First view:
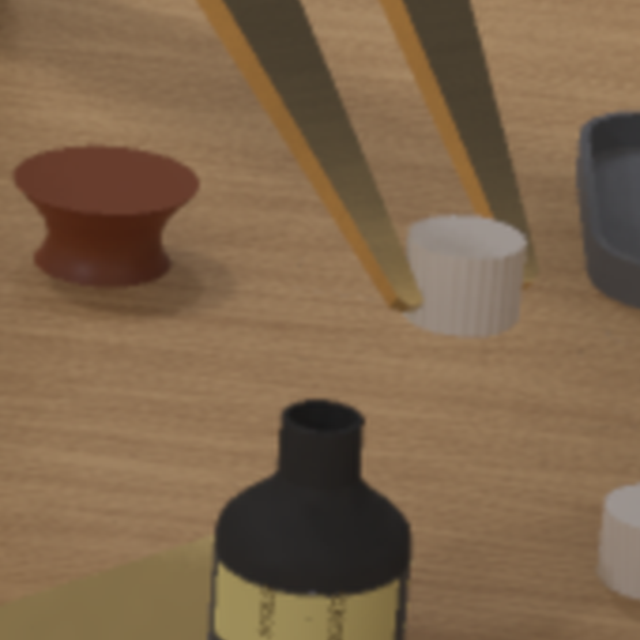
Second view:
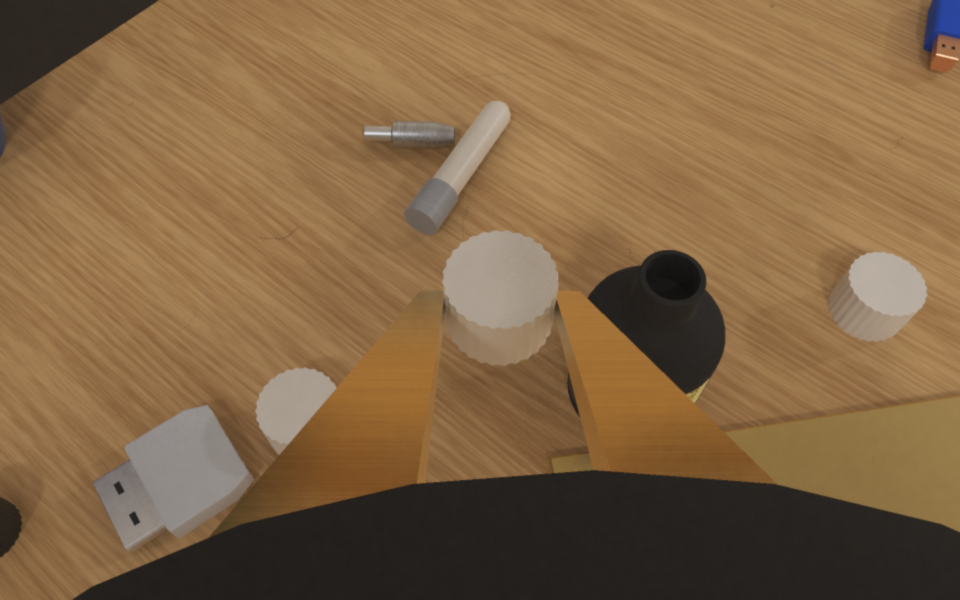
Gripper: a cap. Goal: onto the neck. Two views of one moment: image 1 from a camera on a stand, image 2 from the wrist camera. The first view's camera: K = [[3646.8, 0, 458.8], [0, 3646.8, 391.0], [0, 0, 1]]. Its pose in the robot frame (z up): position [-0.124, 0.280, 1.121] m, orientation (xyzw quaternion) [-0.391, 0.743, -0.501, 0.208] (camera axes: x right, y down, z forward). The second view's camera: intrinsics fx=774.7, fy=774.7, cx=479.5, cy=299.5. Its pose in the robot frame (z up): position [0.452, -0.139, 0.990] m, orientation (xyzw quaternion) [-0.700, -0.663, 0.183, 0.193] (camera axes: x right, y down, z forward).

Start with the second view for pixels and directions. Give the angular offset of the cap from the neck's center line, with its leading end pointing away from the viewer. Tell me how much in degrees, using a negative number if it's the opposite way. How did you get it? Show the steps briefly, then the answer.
Leading end at (499, 317)
10 mm back along its center line: (500, 293)
If it were straight, that would be at (500, 292)
The difference has a component of 0.4 px toward the viewer
At about 4.3 px/mm, that's 0.4 / 4.3 = 0.1 mm
Its rear end leans asin(0.1 / 10) = 1° that way, so its leading end points away from the viewer
Final answer: 1
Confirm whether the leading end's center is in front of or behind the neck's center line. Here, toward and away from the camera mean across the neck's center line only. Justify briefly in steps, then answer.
The second view: leading end at (499, 317), neck at (673, 276)
The first view: leading end at (460, 313), neck at (322, 416)
Let g be the gap along the axis, d the offset away from the second view's camera, and s the offset to the right in the second view
s ≈ -34.9 mm
In the second view it looks -20.7 mm out along the axis: 0.58 g + 0.81 d + 0.13 s = -20.7
In the first view it looks 21.5 mm out along the axis: 0.91 g - 0.4 d - 0.14 s = 21.5
Solving: g = 7.2 mm, d = -25.1 mm
Final answer: in front
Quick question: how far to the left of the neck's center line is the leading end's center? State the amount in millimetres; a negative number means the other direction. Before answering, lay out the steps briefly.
Leading end at (499, 317), neck at (673, 276)
Gap along the axis ≈ 7.4 mm
Pushed straight on, it lands at (498, 334)
Its miss has a component of 156.6 px to the left
Scale that way ≈ 4.49 px/mm
Offset = 156.6 / 4.49 = 34.9 mm
Final answer: 34.9
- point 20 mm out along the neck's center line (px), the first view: (330, 316)
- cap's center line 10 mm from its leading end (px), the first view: (464, 265)
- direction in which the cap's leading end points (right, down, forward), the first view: [-0.08, 0.91, 0.40]
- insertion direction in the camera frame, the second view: [0.00, 0.51, 0.86]
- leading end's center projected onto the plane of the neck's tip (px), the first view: (457, 349)
